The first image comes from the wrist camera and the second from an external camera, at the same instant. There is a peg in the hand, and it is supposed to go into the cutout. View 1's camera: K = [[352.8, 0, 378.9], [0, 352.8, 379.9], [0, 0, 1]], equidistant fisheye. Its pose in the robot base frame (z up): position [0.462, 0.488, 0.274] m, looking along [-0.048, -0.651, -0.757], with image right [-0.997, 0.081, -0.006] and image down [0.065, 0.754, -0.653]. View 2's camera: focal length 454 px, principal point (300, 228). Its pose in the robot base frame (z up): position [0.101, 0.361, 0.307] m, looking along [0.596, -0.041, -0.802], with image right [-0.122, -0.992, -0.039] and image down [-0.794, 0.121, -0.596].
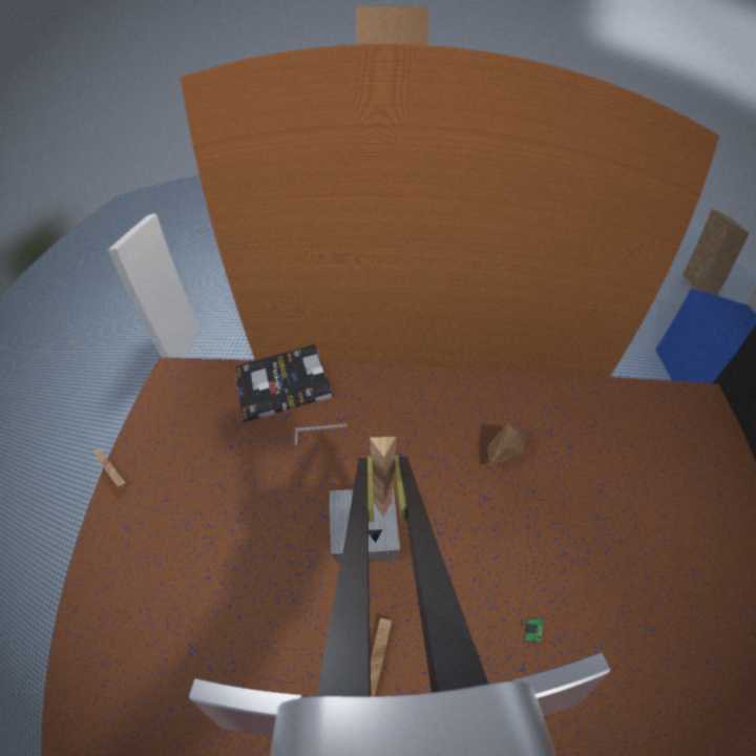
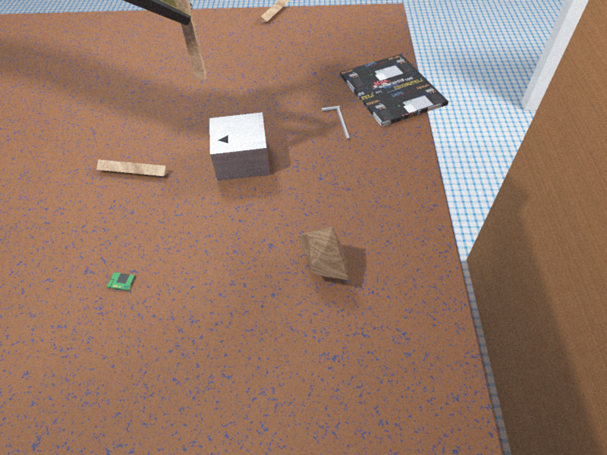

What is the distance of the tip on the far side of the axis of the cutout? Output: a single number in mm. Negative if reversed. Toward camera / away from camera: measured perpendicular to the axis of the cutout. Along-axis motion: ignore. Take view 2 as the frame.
-4.9
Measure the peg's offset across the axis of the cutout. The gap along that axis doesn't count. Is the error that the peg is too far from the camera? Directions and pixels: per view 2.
No
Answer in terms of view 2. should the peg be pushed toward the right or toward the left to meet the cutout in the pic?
toward the right
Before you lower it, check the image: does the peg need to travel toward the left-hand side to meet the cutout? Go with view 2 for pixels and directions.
No
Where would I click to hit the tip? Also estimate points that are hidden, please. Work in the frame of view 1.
(382, 507)
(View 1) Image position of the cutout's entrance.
(374, 534)
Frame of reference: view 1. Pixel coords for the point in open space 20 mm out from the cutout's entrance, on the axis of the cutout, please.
(374, 527)
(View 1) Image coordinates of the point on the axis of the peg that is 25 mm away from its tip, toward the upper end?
(383, 492)
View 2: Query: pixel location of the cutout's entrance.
(224, 139)
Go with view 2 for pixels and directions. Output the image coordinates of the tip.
(202, 77)
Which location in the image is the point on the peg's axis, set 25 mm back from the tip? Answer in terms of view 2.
(196, 51)
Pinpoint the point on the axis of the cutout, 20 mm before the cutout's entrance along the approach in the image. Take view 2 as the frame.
(221, 124)
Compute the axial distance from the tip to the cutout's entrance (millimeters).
78.9
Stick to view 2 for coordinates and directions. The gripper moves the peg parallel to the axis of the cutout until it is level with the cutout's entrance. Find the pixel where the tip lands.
(218, 144)
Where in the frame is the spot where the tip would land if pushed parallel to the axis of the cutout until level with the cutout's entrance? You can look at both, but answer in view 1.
(382, 540)
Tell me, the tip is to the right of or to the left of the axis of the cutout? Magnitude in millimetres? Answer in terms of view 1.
6.1 mm right
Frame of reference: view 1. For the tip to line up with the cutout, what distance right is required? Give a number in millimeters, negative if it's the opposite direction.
-6.1
